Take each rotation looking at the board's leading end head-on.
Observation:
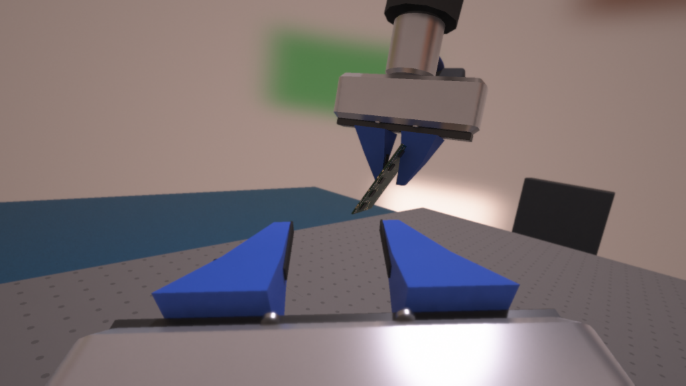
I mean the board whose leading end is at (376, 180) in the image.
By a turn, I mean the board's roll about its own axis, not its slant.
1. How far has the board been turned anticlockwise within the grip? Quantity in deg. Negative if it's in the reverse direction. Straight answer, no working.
-26.2

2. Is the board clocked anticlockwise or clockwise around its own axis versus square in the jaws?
Clockwise
